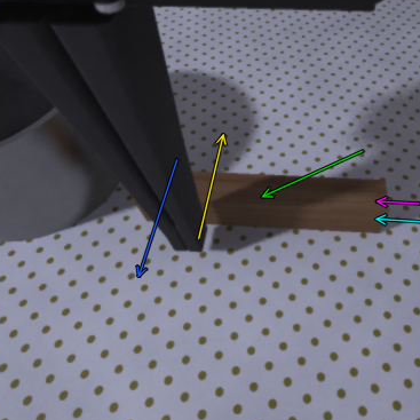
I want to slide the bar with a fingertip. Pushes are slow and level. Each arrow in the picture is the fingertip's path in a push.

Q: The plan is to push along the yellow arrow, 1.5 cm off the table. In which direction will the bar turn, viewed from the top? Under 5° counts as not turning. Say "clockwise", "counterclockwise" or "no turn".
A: clockwise
